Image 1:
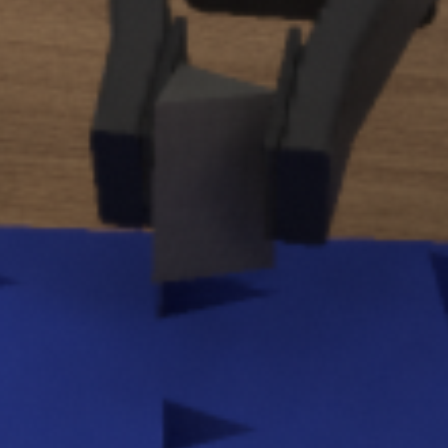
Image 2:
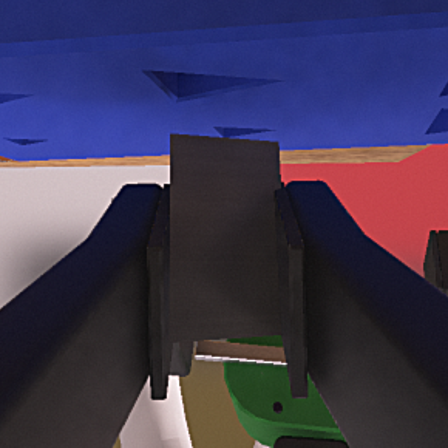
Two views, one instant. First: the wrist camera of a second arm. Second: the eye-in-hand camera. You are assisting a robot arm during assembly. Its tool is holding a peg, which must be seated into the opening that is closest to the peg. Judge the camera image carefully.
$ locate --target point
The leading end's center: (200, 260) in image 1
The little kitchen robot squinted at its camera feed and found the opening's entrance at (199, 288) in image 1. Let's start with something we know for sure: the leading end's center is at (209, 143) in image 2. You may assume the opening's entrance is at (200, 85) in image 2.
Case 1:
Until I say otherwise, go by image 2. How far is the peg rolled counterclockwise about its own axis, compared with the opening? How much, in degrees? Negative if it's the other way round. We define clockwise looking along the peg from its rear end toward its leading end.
-9
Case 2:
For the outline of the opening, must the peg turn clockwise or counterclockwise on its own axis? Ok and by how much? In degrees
counterclockwise, 9 degrees
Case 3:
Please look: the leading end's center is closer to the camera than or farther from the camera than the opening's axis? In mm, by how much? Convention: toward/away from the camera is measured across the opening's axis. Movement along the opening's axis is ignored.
farther, 7.6 mm
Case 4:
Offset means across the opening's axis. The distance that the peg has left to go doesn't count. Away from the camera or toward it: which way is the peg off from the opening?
away
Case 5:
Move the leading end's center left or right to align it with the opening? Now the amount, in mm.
left, 1.4 mm
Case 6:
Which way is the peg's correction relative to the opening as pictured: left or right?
Left
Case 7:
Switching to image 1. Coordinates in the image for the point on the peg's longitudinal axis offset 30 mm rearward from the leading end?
(205, 99)
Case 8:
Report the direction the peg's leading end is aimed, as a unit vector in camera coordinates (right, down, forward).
[-0.04, 0.91, 0.42]
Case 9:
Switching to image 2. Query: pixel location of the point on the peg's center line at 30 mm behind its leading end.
(212, 319)
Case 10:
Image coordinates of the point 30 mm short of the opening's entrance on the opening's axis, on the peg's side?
(203, 261)
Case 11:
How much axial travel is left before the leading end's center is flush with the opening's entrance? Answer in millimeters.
9.2 mm
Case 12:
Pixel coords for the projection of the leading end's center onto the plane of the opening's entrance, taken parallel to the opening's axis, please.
(208, 94)
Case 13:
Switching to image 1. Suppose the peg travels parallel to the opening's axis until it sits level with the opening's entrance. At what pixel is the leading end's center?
(199, 307)
